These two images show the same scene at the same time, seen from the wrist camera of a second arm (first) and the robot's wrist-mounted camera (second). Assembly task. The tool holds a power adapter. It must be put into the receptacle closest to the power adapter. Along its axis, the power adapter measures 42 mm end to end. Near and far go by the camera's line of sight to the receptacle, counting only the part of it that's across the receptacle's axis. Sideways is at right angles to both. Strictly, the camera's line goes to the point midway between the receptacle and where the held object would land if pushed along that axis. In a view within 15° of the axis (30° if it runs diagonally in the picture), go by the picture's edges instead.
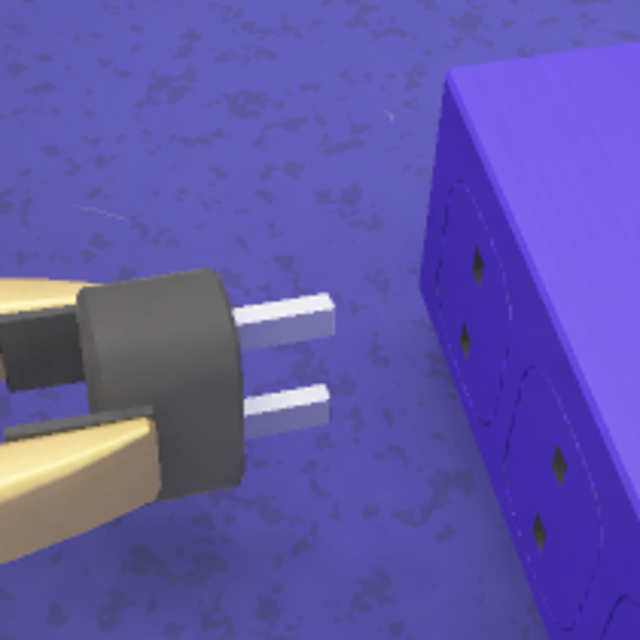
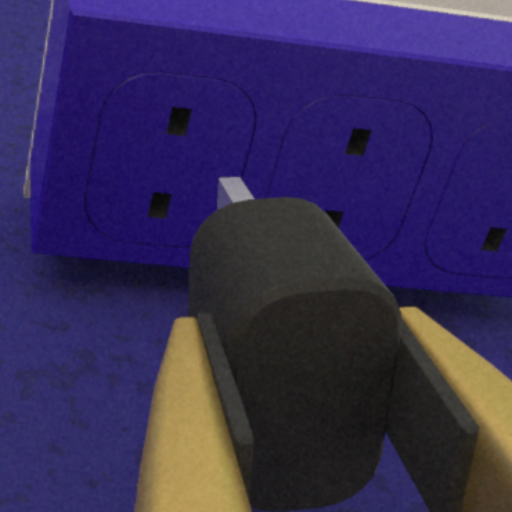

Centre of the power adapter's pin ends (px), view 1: (331, 359)
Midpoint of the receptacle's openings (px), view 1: (471, 305)
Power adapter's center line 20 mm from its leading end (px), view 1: (220, 380)
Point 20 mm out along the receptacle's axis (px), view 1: (367, 324)
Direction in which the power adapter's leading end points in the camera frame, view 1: [0.94, -0.16, 0.29]
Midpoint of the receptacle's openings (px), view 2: (169, 164)
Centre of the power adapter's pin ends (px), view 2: (224, 241)
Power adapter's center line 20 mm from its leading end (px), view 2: (259, 307)
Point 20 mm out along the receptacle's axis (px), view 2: (187, 213)
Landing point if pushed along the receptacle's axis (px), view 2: (193, 169)
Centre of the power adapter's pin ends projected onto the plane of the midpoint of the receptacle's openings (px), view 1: (480, 331)
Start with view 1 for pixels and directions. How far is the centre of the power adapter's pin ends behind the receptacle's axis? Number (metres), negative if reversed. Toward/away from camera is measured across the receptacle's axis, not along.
-0.0030
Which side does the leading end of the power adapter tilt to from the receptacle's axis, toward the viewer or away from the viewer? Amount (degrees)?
3 degrees away
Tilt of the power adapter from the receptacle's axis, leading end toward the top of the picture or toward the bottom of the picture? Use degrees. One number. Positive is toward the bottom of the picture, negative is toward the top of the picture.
1
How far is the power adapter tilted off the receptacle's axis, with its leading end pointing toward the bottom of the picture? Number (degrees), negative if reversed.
1
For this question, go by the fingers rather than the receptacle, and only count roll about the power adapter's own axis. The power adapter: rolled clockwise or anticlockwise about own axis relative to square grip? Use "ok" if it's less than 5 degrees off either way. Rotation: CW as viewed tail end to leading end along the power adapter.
ok
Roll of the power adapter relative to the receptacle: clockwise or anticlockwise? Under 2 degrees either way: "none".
Anticlockwise
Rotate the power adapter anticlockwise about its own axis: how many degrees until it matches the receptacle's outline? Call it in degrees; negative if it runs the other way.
-10
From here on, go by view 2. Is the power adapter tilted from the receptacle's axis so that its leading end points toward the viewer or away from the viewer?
Away
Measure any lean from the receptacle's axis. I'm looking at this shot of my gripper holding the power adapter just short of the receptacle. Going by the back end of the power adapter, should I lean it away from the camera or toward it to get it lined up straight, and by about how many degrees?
Away from the camera, 2°
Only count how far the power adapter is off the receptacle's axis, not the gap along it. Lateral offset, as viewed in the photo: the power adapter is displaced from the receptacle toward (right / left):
Right
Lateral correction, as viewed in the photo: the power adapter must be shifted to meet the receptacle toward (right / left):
Left
